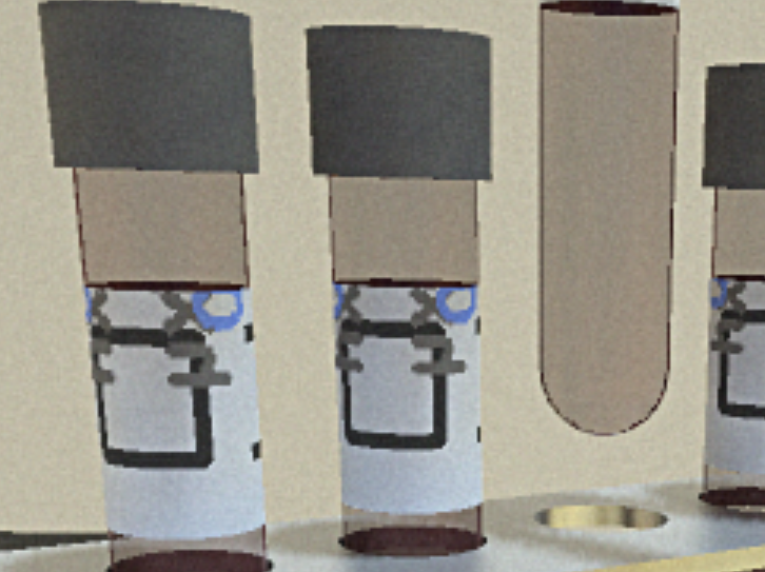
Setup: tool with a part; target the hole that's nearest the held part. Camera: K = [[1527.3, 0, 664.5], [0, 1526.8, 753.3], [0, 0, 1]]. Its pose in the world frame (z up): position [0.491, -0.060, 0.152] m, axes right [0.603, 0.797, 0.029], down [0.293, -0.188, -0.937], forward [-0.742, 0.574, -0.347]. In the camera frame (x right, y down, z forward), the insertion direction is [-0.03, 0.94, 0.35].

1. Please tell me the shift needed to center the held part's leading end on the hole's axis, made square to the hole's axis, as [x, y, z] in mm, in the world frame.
[-0.1, -0.2, 0.0]
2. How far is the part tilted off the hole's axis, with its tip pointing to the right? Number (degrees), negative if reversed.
0
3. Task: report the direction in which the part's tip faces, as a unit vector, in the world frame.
[0.00, 0.00, -1.00]
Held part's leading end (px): (603, 434)
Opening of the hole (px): (600, 518)
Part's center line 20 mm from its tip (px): (605, 271)
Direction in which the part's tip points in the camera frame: [-0.03, 0.94, 0.35]
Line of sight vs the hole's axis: 78 degrees
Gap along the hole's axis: 10.9 mm
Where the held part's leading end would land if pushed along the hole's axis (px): (602, 518)
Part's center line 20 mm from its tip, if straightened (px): (606, 271)
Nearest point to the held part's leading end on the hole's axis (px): (602, 434)
